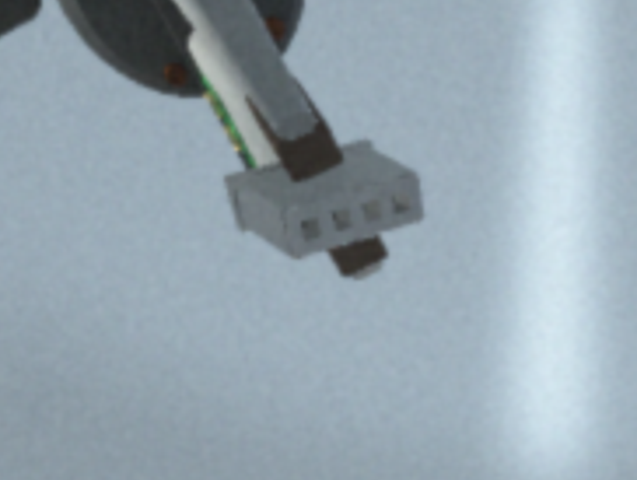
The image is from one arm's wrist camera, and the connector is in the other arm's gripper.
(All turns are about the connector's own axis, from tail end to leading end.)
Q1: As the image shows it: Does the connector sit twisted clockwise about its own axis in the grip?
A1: yes
